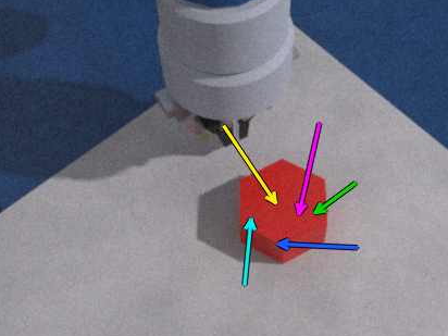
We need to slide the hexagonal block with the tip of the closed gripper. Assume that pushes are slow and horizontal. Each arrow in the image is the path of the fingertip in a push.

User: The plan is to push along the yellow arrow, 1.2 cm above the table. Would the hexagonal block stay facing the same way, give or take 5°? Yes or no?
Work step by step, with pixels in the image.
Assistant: The push goes from [224, 126] to [275, 202].
In the image, it goes mostly down.
The center of mass is at [282, 210].
The push's line passes through the center of mass.
Pushing down, through the center of mass, slides it with almost no turn.
Answer: Yes
